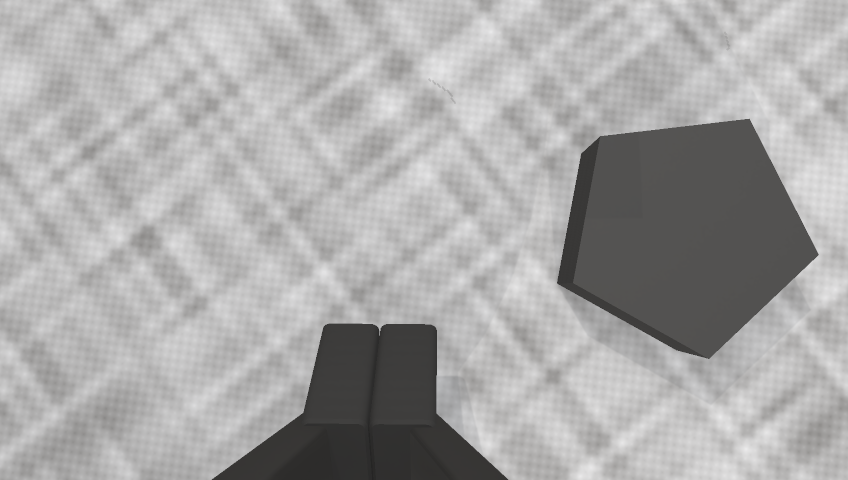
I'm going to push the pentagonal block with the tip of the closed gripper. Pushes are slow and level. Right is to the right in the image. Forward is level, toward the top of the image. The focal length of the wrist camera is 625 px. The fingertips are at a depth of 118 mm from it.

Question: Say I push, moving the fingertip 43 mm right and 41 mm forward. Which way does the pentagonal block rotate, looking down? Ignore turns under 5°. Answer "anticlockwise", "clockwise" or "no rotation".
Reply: clockwise

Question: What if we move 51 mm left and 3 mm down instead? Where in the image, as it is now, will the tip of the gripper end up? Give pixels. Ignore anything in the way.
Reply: (122, 366)

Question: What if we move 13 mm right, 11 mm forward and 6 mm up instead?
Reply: (452, 310)

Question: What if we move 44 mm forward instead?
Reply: (383, 141)
